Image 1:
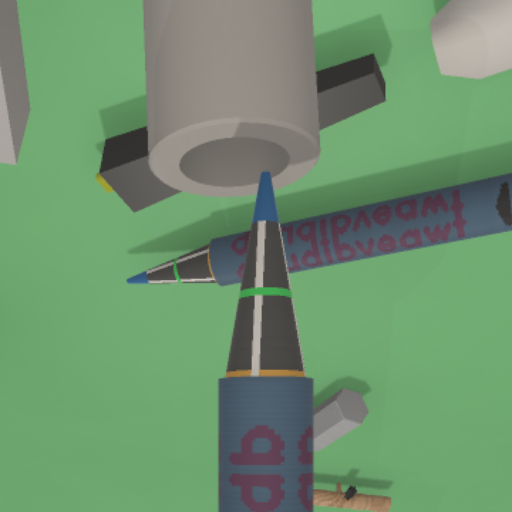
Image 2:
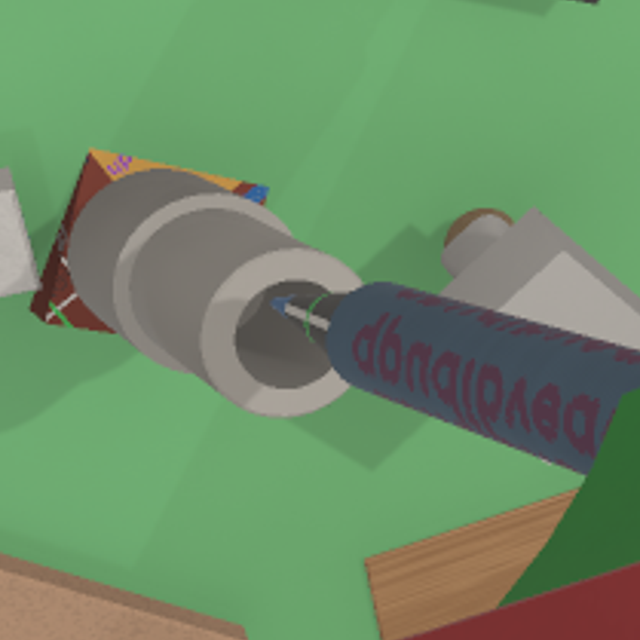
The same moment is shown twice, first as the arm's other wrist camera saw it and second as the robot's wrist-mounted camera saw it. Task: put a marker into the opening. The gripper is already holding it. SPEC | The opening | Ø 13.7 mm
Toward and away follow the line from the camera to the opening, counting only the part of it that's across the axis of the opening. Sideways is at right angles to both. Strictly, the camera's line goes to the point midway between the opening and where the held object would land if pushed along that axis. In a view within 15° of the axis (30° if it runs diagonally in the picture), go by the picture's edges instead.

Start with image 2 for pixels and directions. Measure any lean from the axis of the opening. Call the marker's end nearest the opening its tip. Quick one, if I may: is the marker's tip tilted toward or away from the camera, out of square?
Toward
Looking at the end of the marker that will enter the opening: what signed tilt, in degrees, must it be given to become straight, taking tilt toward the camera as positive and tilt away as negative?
-2.2°
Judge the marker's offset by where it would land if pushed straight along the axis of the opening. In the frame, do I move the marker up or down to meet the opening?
down
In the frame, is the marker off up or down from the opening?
up
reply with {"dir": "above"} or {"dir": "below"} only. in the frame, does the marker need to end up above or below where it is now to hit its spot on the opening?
{"dir": "below"}
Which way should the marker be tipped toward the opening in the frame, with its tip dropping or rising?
rising
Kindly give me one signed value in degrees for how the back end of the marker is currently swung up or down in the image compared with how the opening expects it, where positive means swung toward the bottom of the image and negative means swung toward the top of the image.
-5.5°
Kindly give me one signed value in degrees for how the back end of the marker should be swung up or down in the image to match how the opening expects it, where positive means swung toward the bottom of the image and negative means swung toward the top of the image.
+5.5°
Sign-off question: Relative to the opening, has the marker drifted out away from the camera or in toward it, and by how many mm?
In toward the camera, 4 mm
